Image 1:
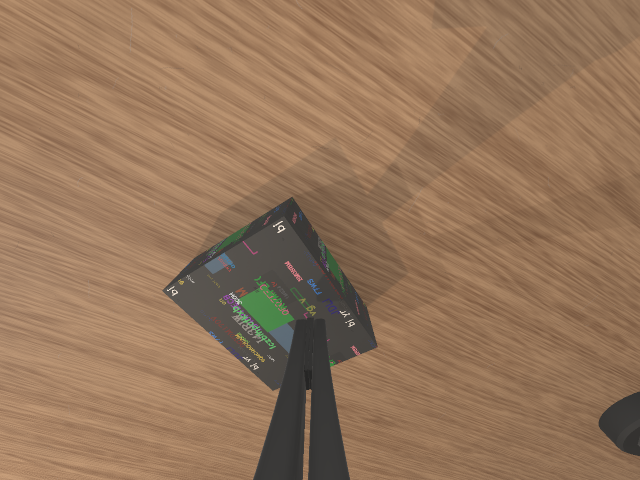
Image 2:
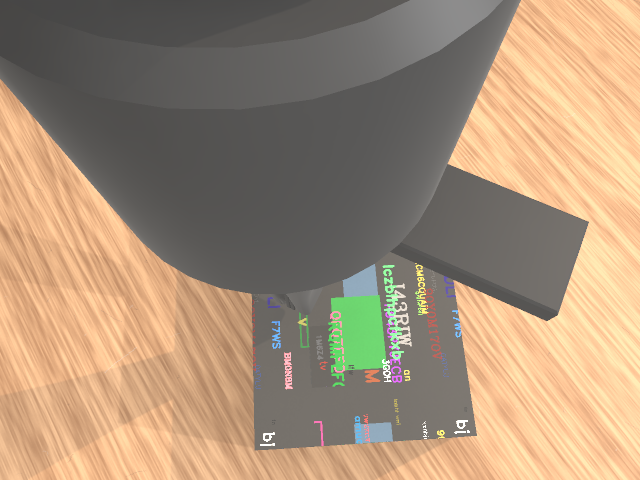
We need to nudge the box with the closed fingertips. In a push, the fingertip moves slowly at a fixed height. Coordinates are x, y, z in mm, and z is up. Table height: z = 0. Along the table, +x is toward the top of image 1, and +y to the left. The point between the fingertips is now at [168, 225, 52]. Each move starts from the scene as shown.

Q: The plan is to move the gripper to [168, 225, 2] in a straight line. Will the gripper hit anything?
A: Yes

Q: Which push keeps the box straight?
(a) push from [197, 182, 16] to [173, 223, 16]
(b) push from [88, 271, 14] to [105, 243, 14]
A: (a)

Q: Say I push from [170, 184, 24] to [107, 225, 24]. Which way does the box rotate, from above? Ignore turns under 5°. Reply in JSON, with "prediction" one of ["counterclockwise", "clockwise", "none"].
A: {"prediction": "clockwise"}
